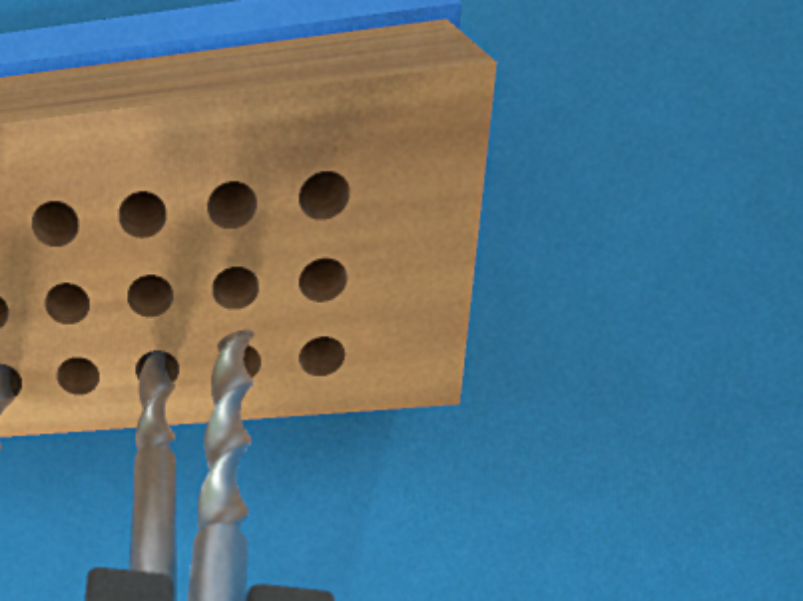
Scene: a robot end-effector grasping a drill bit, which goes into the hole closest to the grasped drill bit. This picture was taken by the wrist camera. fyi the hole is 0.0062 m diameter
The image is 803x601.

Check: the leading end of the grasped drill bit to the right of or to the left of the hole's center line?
left
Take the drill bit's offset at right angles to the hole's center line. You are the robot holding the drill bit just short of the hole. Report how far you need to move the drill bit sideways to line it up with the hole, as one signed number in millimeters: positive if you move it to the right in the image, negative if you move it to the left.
+0.8 mm
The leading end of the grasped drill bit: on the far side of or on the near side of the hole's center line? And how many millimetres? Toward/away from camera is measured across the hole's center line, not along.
3.2 mm to the far side
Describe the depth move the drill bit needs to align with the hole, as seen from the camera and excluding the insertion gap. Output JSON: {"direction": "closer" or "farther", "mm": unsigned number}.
{"direction": "closer", "mm": 3.2}
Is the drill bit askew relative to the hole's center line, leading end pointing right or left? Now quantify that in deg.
4.8° right
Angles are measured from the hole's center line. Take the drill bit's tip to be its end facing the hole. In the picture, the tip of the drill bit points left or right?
right
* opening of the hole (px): (235, 288)
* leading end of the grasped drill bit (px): (235, 340)
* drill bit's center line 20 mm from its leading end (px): (229, 423)
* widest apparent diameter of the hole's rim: 48 px
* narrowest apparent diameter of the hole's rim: 43 px
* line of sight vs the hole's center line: 24.7°
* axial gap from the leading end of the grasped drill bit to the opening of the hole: 8.5 mm
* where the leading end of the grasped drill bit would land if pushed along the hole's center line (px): (232, 310)
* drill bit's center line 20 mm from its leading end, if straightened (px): (245, 424)
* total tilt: 4.9°
